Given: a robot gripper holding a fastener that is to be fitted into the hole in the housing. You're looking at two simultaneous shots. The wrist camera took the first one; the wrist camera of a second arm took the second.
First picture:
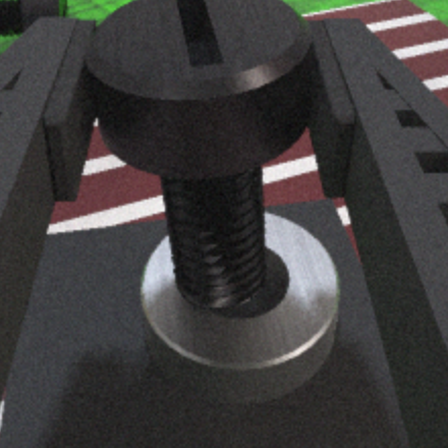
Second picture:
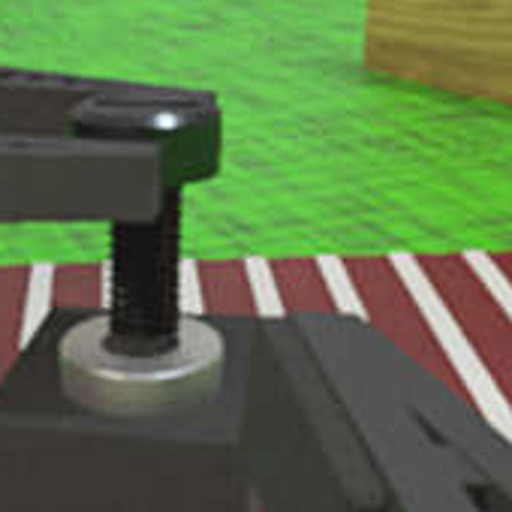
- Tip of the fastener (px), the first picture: (221, 275)
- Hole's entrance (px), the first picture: (240, 277)
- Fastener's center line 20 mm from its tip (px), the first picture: (209, 151)
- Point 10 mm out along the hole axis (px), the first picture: (240, 220)
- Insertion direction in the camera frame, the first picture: [-0.01, 0.86, 0.50]
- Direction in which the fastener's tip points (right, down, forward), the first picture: [0.05, 0.86, 0.51]
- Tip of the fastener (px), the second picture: (144, 331)
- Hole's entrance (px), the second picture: (140, 341)
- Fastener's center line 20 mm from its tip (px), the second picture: (145, 208)
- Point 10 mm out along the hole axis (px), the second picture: (140, 282)
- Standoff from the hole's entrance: 0.8 mm
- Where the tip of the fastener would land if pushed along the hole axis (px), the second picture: (144, 335)
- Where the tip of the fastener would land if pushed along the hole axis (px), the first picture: (221, 279)

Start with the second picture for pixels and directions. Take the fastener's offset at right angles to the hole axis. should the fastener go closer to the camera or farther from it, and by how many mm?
closer to the camera, 2.4 mm

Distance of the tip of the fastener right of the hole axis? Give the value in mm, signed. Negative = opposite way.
0.6

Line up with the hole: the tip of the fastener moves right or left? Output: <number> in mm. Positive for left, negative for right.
0.6

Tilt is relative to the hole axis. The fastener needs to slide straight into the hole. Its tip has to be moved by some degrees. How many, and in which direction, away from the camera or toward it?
3 degrees, away from the camera.

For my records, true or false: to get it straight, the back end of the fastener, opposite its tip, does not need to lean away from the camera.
True
